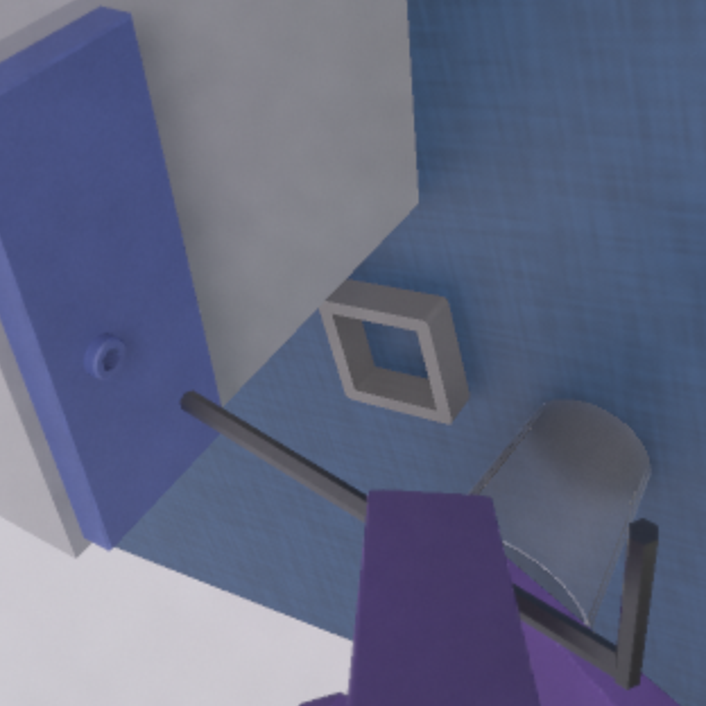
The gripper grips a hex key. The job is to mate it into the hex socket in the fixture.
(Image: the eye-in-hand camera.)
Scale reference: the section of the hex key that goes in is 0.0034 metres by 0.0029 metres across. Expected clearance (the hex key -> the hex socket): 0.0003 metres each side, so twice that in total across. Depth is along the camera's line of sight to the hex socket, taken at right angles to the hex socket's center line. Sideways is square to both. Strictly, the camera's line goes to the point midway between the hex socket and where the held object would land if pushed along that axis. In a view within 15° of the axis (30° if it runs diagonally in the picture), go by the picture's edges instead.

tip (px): (186, 399)
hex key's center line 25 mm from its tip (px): (305, 471)
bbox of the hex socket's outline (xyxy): [102, 347, 120, 370]
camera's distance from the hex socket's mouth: 17.1 cm
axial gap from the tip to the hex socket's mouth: 12 mm
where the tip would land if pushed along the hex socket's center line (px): (130, 374)
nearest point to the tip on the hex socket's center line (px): (169, 384)
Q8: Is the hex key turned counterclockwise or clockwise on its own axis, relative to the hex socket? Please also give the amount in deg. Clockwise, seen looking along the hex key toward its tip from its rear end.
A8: Unclear from this view: probably between 12 degrees clockwise and 27 degrees counterclockwise. A closer look or another angle would help.
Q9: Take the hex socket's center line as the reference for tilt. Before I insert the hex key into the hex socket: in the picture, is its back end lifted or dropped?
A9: Dropped
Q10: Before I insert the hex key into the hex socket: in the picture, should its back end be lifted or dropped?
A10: Lifted
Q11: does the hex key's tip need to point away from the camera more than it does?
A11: no
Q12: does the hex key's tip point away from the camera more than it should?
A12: yes
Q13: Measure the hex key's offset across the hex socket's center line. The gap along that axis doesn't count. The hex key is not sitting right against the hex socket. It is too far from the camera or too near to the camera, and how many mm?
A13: Too far from the camera, by 6 mm.
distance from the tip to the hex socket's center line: 6 mm
